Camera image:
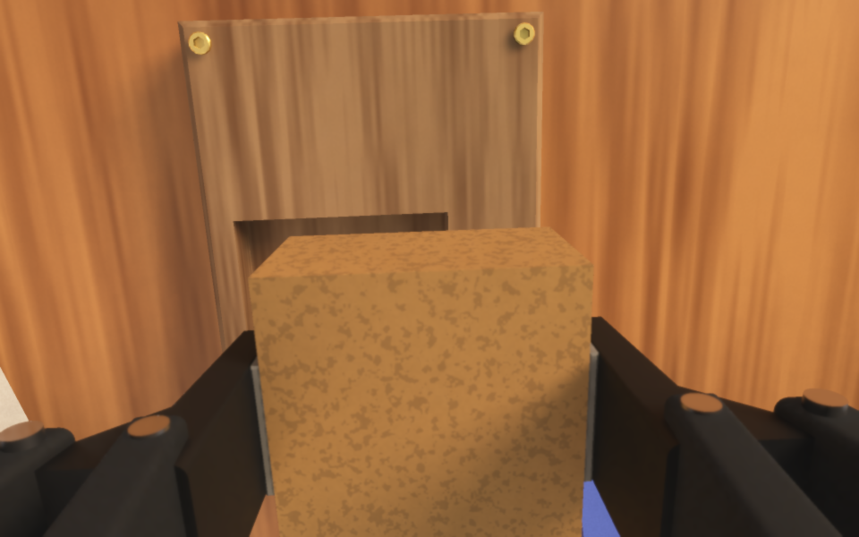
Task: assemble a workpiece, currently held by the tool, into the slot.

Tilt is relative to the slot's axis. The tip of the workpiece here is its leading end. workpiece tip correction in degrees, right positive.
-2

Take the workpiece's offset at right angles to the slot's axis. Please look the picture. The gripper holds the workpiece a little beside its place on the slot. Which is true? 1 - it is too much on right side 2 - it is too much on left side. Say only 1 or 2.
1

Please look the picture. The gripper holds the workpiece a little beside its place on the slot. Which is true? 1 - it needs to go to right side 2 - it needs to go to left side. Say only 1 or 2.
2

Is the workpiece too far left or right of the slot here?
right

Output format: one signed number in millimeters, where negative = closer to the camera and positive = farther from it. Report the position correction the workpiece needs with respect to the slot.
7
